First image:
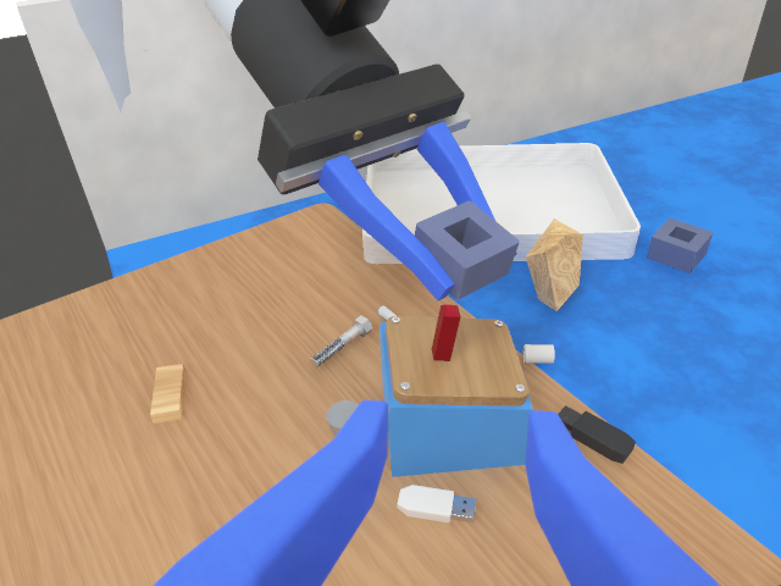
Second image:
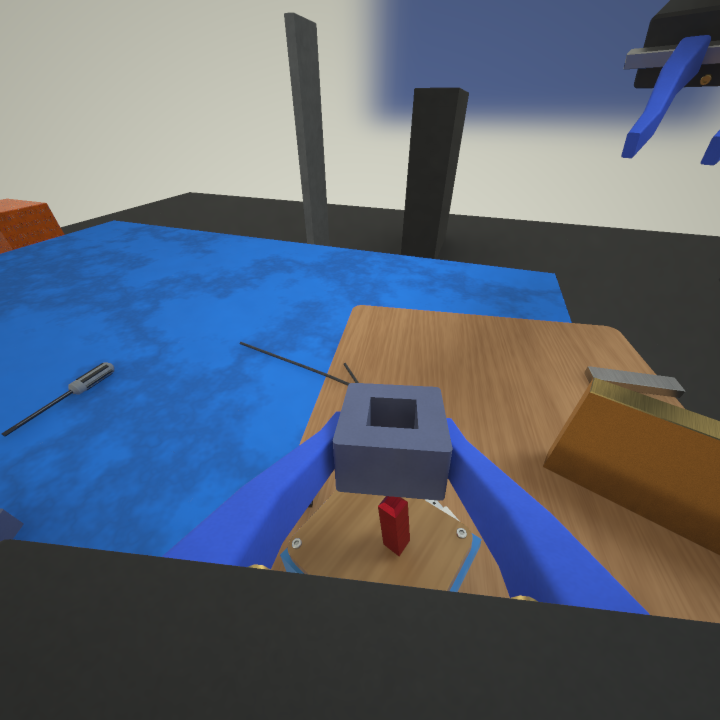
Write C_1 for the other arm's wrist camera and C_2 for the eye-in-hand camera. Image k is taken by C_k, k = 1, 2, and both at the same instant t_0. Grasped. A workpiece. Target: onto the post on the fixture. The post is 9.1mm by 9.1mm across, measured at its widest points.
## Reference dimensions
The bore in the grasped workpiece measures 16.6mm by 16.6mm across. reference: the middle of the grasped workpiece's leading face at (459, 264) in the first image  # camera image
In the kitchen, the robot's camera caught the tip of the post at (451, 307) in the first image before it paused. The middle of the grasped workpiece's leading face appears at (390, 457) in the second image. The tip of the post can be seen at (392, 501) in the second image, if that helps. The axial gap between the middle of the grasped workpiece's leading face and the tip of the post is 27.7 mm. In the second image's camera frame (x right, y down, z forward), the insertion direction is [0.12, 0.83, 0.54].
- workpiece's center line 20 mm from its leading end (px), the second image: (392, 413)
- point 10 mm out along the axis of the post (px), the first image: (454, 292)
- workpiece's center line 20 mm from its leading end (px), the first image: (467, 233)
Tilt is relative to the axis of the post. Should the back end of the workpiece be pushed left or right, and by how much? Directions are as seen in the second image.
Left, 5.9°
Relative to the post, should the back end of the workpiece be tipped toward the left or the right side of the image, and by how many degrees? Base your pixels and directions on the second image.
Toward the left side, 5.9 degrees
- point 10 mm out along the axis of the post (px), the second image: (391, 486)
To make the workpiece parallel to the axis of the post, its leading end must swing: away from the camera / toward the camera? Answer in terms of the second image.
away
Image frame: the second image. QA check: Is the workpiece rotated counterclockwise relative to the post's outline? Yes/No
Yes
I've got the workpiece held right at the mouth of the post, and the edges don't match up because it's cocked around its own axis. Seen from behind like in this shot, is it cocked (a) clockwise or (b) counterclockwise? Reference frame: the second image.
b
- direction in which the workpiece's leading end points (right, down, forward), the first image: [-0.11, 0.69, 0.71]
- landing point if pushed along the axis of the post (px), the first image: (449, 308)
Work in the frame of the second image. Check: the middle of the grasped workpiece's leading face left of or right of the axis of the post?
right
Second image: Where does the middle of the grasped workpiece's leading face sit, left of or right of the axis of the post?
right
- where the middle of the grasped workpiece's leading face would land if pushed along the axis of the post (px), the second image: (395, 501)
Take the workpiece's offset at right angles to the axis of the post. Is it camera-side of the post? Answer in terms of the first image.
Yes.
